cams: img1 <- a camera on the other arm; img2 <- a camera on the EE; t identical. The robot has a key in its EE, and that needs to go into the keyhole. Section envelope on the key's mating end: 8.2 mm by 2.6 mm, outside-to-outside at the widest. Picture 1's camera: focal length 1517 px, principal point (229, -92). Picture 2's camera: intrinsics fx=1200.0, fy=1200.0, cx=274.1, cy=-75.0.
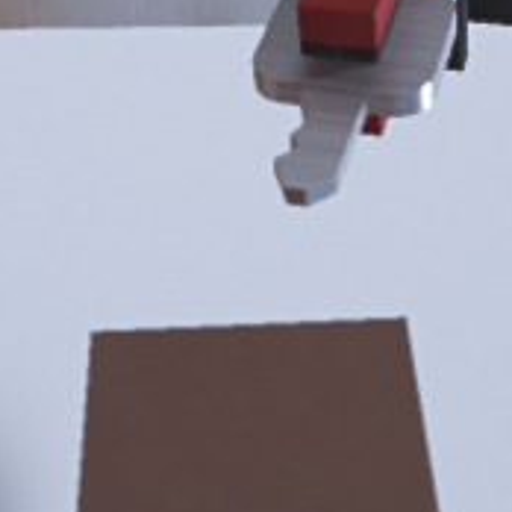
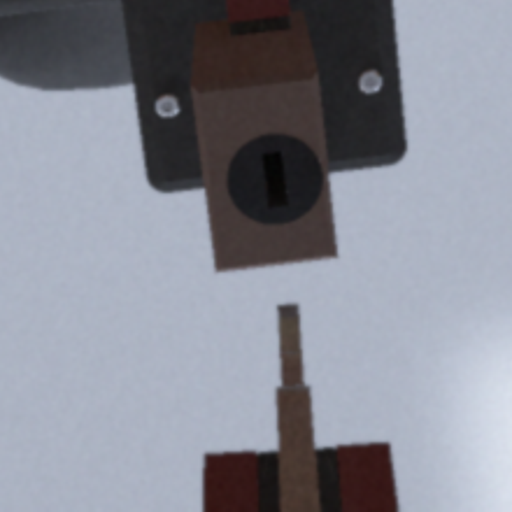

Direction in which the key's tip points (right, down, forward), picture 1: [-0.30, 0.51, -0.80]
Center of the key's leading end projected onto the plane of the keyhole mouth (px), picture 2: (278, 212)
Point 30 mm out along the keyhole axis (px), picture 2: (285, 277)
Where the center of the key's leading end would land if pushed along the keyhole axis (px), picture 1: (313, 391)
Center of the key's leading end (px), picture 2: (288, 311)
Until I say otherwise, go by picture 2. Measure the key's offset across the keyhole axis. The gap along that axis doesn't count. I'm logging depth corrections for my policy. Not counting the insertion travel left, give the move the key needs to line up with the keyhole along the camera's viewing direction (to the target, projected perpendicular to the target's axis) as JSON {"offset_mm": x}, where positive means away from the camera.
{"offset_mm": -5.2}
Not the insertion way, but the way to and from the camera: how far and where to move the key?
5.2 mm closer to the camera
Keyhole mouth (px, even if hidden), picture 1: (259, 394)
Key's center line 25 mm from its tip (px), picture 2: (299, 494)
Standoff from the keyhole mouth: 28.7 mm
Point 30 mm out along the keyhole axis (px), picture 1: (249, 192)
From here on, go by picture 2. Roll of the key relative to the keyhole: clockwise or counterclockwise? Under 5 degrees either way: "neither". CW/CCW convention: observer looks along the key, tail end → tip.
neither
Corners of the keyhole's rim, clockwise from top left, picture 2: (261, 153), (281, 150), (288, 205), (268, 208)
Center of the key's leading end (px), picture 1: (295, 197)
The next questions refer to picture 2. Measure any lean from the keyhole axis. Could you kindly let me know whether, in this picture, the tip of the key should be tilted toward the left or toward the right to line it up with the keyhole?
The tip should be tilted toward the left.
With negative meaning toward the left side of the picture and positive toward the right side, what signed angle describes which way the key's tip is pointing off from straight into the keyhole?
+2°
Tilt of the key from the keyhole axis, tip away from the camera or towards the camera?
Towards
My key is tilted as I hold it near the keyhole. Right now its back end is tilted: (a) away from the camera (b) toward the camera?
a
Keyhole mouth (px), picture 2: (275, 179)
